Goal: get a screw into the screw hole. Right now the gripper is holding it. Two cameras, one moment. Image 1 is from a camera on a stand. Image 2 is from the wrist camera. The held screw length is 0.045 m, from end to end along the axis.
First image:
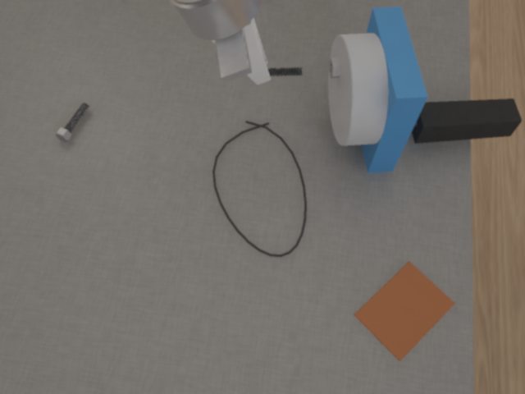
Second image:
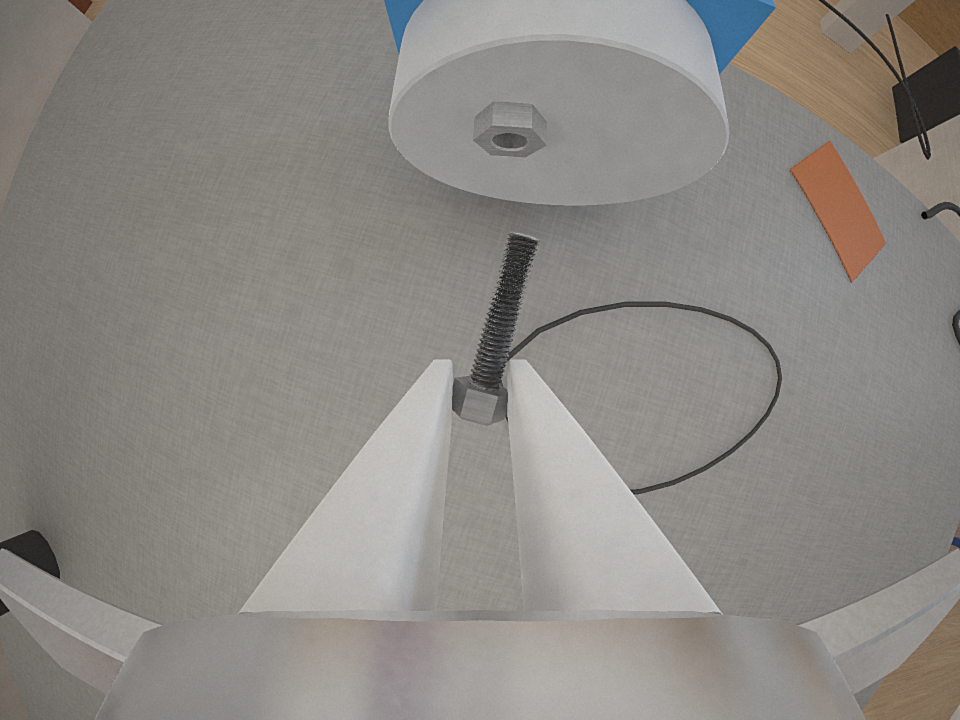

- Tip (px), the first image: [303, 71]
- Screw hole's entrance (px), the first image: [330, 68]
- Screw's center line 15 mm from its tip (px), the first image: [286, 71]
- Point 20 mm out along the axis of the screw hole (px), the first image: [308, 69]
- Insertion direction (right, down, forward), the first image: [1.00, -0.07, 0.07]
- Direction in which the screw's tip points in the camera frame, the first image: [0.98, 0.02, -0.20]
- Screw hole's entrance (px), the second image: [509, 142]
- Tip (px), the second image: [524, 235]
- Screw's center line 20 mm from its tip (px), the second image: [502, 318]
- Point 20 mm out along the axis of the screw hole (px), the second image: [506, 214]
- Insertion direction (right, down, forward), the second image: [0.06, -1.00, -0.01]
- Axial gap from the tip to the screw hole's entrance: 25.9 mm
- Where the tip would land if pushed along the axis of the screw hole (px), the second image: [527, 138]
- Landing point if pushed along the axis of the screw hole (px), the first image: [332, 69]

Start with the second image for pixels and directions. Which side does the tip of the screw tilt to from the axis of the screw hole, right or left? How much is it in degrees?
12° right

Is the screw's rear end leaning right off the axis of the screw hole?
No

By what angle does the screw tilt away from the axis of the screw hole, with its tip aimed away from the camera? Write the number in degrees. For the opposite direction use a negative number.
-11

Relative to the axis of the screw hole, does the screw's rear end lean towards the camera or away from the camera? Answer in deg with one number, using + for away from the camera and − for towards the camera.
11

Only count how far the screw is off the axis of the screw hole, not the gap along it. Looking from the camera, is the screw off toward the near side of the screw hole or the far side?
Near side

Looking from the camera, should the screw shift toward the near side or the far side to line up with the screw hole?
Far side

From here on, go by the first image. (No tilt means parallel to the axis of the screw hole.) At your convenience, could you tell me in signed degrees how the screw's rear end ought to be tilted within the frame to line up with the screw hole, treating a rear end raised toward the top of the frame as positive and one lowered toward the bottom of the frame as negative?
-2°

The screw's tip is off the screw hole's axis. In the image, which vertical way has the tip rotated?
Down

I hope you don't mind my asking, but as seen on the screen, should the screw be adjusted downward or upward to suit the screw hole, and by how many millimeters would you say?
Upward, 1.4 mm
